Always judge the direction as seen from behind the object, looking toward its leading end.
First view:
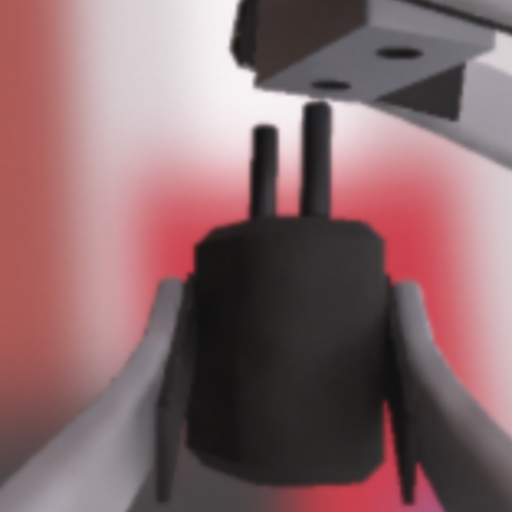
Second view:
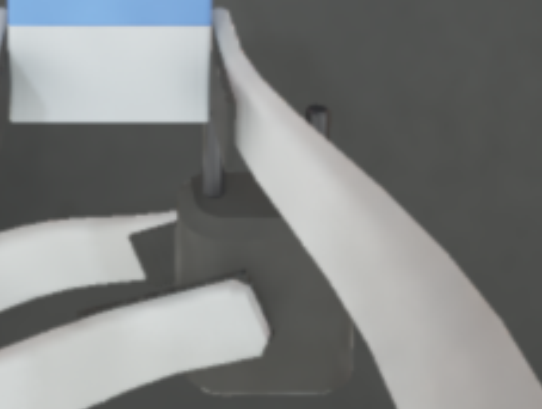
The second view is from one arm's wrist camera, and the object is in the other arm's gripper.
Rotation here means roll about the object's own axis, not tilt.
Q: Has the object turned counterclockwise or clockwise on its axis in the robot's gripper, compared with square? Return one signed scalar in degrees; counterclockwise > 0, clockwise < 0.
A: -24
